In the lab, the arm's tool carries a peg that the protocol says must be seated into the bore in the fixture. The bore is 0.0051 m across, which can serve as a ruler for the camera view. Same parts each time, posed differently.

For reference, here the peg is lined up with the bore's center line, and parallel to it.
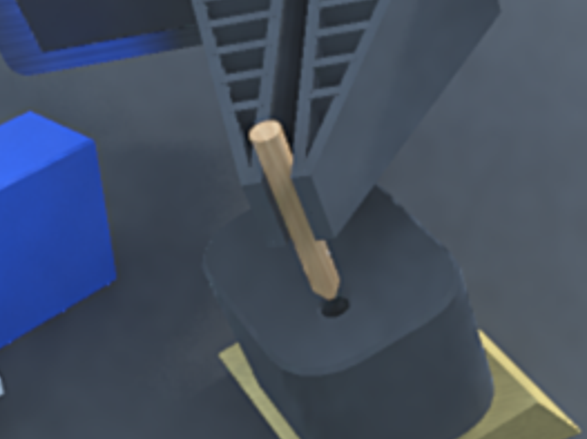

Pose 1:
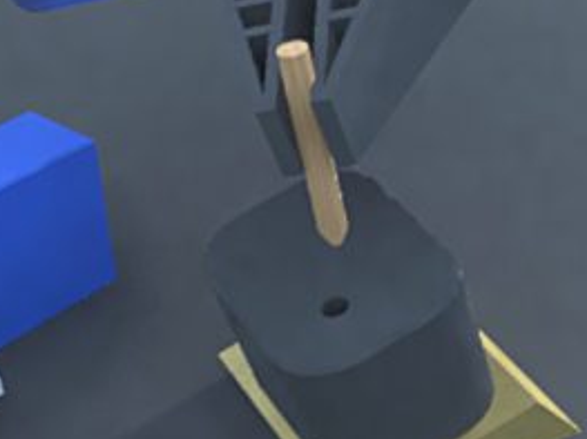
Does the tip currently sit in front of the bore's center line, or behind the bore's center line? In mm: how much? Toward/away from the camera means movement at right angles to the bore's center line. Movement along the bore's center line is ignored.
Behind, 1.0 mm
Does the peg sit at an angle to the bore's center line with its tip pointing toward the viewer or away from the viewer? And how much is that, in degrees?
Toward, 5°
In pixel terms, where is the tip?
(336, 242)
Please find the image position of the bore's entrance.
(334, 305)

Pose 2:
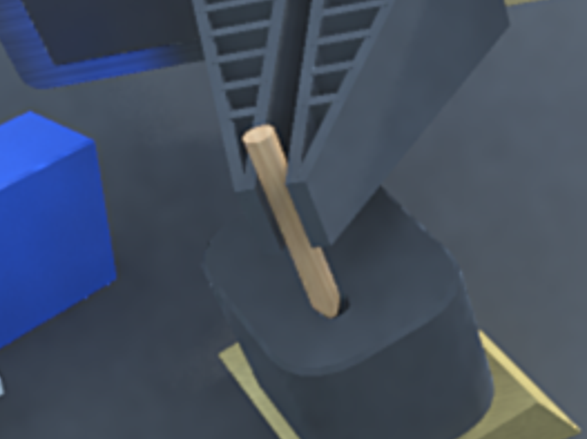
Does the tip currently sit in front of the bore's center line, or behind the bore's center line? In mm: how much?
In front, 4.6 mm
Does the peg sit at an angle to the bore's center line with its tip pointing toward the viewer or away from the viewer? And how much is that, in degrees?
Toward, 8°
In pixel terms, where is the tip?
(331, 314)
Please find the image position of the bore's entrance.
(334, 305)
